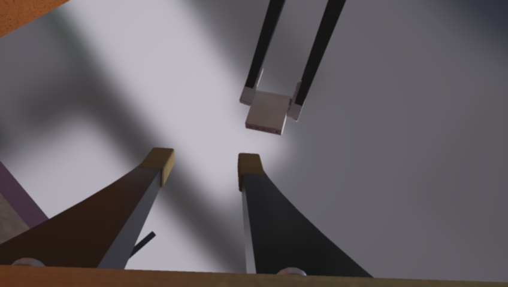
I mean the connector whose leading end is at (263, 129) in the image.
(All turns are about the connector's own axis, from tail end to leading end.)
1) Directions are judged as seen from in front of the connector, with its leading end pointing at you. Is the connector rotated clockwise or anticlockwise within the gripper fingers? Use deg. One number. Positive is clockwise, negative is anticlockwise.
-12
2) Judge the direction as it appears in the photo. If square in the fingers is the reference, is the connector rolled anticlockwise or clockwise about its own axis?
Anticlockwise
